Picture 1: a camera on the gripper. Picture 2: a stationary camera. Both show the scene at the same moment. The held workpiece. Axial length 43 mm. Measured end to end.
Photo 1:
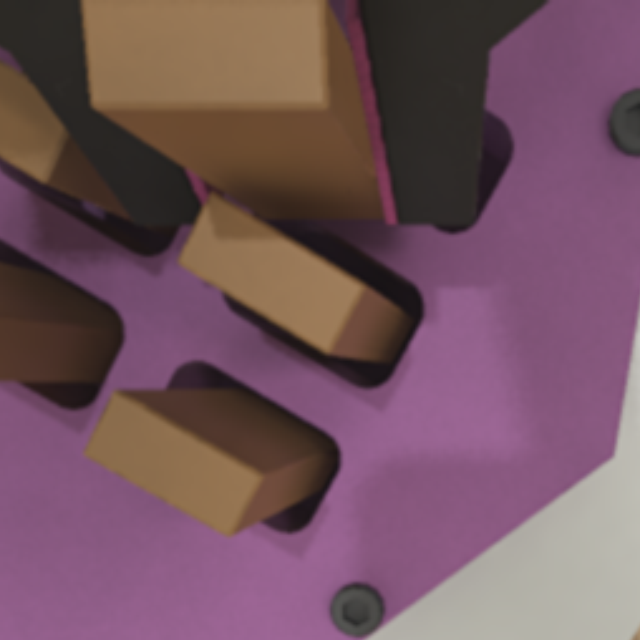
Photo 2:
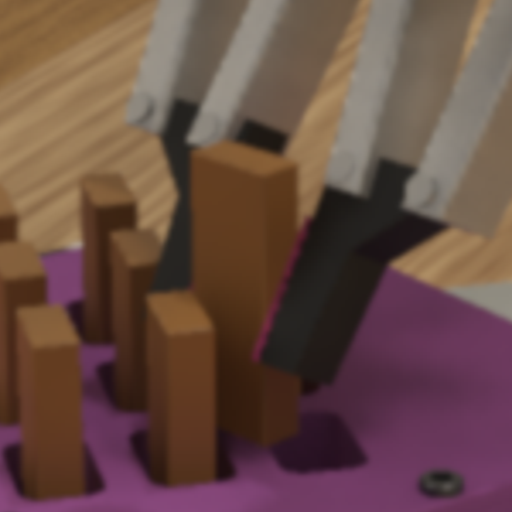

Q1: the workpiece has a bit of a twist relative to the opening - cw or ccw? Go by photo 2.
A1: ccw

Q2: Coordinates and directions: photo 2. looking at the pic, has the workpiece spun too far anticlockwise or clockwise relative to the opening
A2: anticlockwise

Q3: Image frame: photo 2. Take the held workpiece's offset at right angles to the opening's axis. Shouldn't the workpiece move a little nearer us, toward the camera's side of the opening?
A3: Yes

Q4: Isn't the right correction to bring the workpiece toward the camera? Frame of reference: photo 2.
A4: Yes

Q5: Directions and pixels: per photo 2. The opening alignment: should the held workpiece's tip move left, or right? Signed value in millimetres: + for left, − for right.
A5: -9.6

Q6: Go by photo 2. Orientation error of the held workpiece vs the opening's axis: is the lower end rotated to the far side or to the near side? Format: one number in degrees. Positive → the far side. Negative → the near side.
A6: 0
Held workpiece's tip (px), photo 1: (331, 185)
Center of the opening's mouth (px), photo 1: (408, 136)
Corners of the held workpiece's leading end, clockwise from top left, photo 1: (258, 150), (401, 150), (403, 220), (262, 220)
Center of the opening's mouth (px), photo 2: (310, 441)
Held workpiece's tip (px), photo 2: (246, 427)
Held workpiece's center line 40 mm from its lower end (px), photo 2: (244, 177)
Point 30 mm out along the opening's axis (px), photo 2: (312, 254)
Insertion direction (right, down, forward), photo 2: [0.09, 0.89, 0.44]
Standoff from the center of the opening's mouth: 1.5 mm
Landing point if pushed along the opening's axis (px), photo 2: (246, 436)
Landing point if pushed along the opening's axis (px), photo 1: (334, 188)
